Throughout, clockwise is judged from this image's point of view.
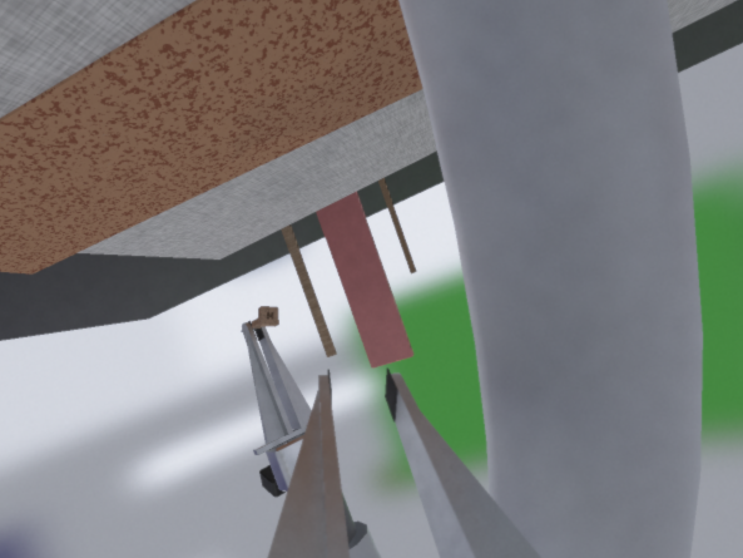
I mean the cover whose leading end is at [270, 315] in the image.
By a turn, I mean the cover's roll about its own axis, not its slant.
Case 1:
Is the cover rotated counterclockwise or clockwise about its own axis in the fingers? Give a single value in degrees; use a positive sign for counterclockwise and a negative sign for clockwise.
-18.4
